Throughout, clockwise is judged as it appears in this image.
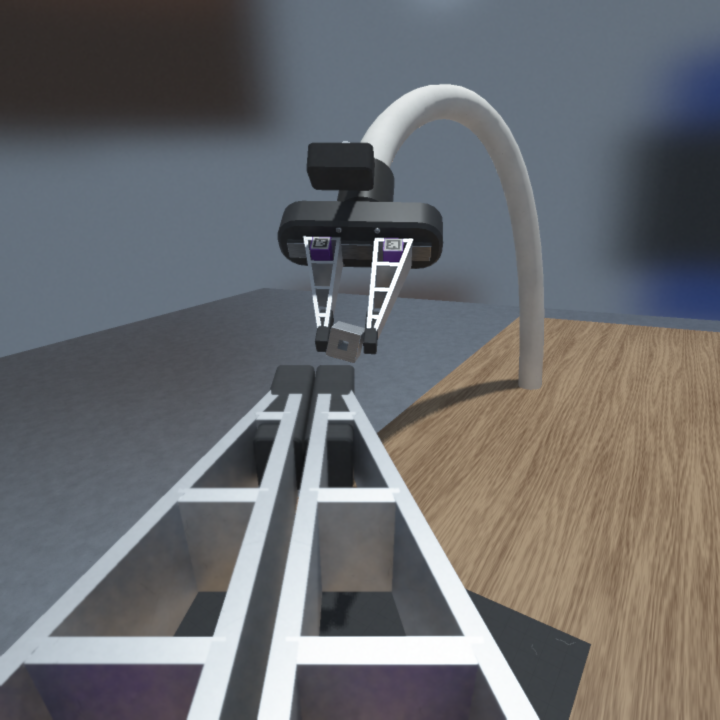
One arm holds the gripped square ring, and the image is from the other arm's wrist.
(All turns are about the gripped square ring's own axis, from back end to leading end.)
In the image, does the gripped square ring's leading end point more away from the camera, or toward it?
toward

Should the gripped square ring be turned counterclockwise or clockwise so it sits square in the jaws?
counterclockwise
